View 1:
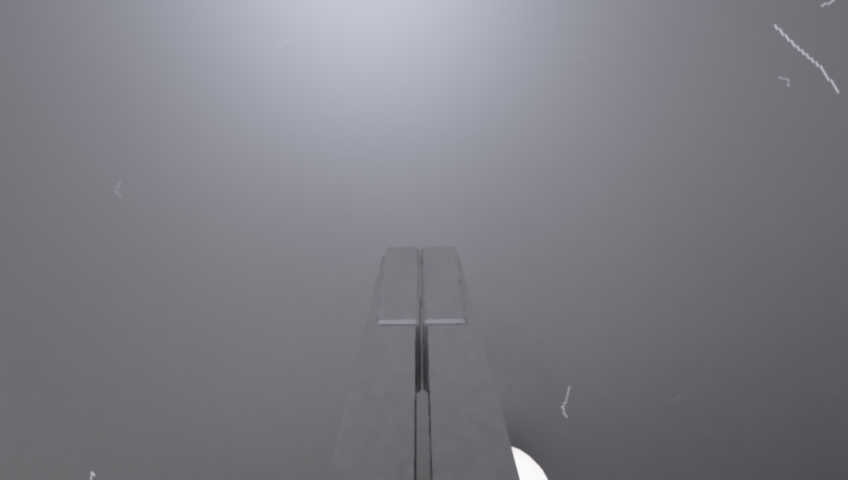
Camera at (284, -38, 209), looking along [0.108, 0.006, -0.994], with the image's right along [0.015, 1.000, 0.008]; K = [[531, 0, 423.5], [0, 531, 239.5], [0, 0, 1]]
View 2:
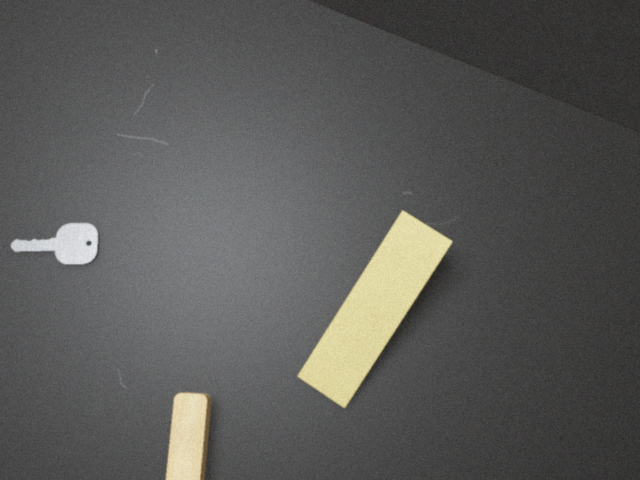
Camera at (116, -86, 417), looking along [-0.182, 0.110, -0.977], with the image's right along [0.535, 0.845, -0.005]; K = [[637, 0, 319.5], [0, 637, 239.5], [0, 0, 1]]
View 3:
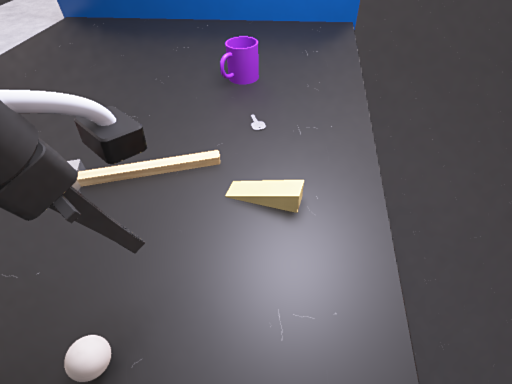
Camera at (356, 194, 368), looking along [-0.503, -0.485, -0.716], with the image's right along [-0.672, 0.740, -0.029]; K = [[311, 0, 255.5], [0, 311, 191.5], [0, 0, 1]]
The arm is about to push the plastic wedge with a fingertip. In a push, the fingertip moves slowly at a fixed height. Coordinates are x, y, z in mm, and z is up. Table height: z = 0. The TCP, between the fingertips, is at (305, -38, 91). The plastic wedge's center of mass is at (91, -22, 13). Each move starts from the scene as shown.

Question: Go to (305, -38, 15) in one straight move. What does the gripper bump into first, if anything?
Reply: Nothing

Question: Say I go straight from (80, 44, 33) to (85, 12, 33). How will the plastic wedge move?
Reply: It slides along with almost no turn.

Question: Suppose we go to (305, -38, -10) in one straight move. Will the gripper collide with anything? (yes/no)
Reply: yes

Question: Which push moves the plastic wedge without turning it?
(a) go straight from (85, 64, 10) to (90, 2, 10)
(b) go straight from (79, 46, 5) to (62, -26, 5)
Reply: (a)

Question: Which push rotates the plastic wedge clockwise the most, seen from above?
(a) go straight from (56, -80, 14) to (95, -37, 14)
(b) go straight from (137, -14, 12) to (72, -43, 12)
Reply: (b)

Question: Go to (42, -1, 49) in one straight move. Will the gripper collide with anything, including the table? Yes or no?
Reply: No
